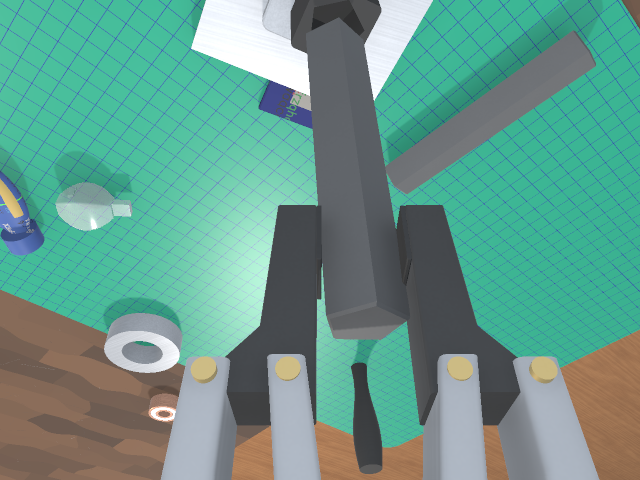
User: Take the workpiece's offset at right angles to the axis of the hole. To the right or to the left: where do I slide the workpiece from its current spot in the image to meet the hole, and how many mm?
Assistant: To the right, 2 mm
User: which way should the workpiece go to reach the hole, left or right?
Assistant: right
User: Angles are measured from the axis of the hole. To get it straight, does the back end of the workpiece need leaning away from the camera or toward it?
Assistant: Toward the camera
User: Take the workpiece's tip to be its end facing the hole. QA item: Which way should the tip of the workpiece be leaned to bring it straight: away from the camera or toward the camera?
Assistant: The tip should be leaned 11° away from the camera.
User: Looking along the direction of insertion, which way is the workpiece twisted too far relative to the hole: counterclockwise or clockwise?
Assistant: counterclockwise
